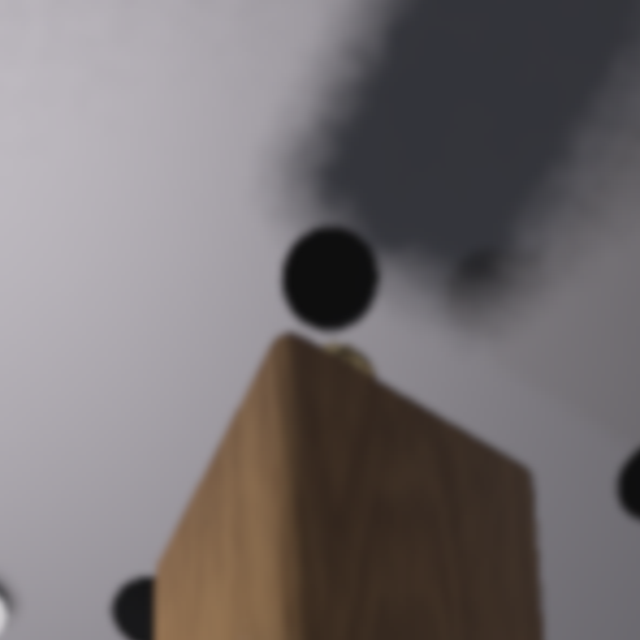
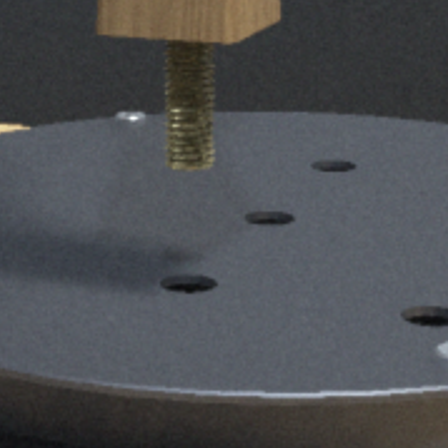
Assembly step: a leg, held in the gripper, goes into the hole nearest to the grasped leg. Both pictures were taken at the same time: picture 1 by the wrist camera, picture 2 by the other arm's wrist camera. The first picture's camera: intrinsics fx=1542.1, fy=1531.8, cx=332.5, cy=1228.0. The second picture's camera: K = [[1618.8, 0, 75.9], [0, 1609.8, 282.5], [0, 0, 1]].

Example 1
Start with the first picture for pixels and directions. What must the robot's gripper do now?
It's lined up and straight, so push it straight in.
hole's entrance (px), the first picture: (330, 280)
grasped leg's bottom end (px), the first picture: (334, 387)
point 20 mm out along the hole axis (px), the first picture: (334, 385)
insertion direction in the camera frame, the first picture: [-0.02, -0.82, 0.57]
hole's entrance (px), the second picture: (188, 283)
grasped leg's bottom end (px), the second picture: (189, 164)
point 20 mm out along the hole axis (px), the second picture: (189, 166)
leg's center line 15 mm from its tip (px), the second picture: (189, 73)
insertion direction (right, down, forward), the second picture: [0.02, 0.94, 0.33]
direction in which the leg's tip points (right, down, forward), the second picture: [0.02, 0.94, 0.33]
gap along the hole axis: 20 mm
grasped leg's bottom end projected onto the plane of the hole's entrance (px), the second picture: (188, 283)
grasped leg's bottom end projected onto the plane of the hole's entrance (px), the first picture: (330, 280)
